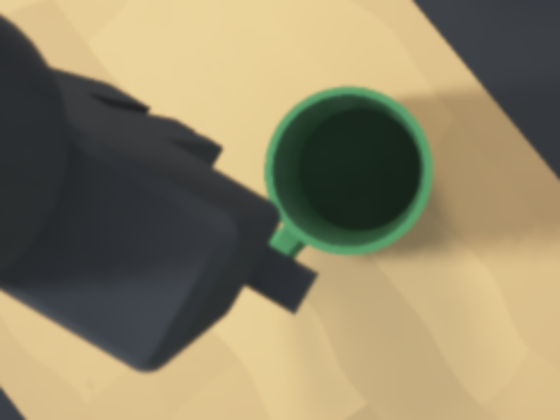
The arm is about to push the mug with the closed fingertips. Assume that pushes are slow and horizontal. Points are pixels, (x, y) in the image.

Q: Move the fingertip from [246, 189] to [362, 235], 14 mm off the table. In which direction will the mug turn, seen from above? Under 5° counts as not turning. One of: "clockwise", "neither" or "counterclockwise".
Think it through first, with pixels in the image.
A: In the image, it goes mostly right.
The center of mass is at [347, 179].
The push's line passes below the center of mass.
Pushing right, below the center of mass, turns it counterclockwise.
Answer: counterclockwise
